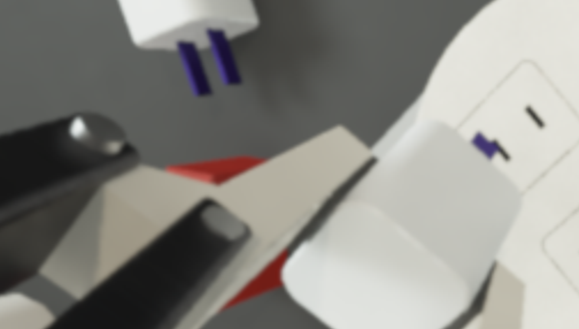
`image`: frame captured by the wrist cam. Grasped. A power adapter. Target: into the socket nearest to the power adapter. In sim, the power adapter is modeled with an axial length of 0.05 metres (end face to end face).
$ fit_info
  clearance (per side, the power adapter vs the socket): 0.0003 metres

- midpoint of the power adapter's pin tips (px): x=471, y=157
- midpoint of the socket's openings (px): x=517, y=133
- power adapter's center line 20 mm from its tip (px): x=438, y=201
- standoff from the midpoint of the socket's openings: 18.5 mm
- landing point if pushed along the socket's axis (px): x=503, y=149
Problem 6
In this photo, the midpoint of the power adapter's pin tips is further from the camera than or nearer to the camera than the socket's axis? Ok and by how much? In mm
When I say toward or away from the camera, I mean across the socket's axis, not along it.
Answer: 4.9 mm further
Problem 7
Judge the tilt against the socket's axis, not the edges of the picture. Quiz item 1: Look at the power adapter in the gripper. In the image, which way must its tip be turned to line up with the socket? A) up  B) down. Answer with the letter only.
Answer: B
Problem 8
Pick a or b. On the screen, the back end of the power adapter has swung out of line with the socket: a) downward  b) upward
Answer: a
